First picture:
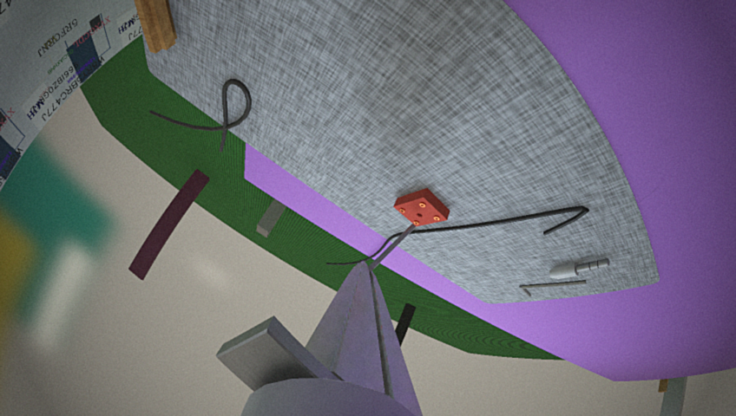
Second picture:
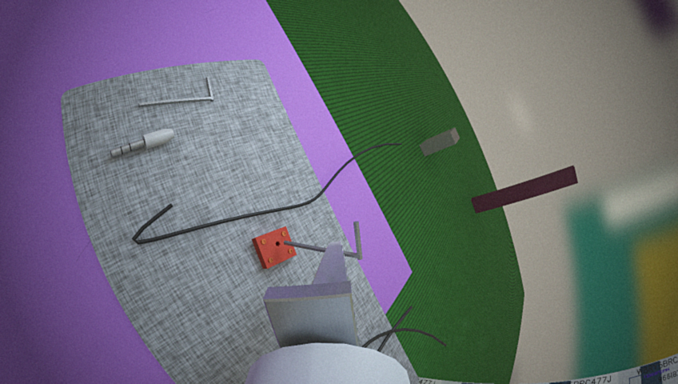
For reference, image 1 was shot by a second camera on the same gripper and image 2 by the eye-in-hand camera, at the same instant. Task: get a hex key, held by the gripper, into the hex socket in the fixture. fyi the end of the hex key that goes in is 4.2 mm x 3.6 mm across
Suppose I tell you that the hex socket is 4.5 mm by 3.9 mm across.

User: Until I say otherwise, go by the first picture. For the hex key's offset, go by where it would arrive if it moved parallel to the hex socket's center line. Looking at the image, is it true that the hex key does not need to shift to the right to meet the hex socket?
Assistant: No
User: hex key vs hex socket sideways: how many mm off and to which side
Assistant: 1.2 mm, left
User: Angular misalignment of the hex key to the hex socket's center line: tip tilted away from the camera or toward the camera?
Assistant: away
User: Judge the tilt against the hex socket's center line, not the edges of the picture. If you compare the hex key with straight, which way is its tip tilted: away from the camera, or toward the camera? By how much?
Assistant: Away from the camera, 4 degrees
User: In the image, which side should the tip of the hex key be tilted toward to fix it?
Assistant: Left
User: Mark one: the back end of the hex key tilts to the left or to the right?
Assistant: left
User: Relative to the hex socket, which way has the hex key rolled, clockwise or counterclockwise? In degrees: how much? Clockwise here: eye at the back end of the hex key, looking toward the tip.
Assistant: Hard to tell from this view: probably between 33° clockwise and 19° counterclockwise. A closer look or another angle would help.
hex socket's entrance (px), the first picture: (419, 215)
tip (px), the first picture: (413, 225)
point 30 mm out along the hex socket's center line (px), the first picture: (406, 249)
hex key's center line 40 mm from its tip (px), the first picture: (377, 261)
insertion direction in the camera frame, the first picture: [0.39, -0.78, 0.48]
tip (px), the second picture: (284, 242)
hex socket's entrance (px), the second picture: (277, 243)
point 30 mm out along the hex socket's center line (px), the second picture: (296, 239)
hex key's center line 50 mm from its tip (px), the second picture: (334, 251)
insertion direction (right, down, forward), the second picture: [-0.68, 0.28, 0.68]
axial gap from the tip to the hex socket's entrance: 9.5 mm
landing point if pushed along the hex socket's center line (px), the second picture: (279, 243)
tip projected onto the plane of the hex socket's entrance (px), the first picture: (417, 215)
